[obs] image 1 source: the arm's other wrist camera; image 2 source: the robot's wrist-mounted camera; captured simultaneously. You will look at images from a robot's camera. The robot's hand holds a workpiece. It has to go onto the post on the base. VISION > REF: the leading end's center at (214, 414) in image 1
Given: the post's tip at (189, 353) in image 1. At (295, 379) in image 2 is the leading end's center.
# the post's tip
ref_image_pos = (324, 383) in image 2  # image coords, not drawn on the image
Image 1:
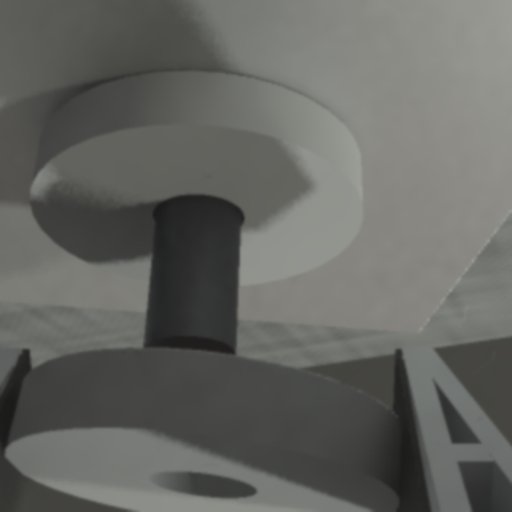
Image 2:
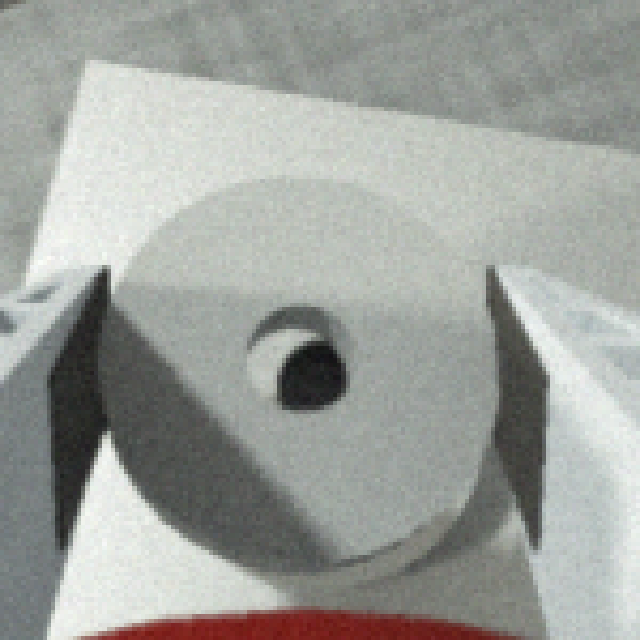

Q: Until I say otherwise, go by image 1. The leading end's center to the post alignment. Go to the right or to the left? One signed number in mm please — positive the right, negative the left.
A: -3.4

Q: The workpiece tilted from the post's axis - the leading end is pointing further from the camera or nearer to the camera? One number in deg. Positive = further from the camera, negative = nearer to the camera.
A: -2

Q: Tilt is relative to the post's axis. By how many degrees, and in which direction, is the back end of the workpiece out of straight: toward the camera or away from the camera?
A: 2°, away from the camera

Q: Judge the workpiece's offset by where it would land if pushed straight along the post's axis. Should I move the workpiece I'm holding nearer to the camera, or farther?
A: I should move it farther.

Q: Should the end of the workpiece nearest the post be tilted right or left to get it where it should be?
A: left

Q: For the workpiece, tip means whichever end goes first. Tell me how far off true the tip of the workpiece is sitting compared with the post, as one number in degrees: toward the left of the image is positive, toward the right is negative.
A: -6°
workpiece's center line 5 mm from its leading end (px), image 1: (207, 456)
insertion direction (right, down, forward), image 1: [-0.01, -0.83, 0.56]
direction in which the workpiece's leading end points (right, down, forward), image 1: [0.10, -0.84, 0.53]
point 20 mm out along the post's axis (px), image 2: (327, 335)
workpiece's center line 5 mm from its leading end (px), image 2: (299, 366)
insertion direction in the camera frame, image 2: [0.00, 0.35, 0.94]
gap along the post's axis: 8.2 mm
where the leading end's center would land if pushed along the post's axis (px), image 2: (295, 397)
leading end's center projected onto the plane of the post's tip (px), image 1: (217, 348)
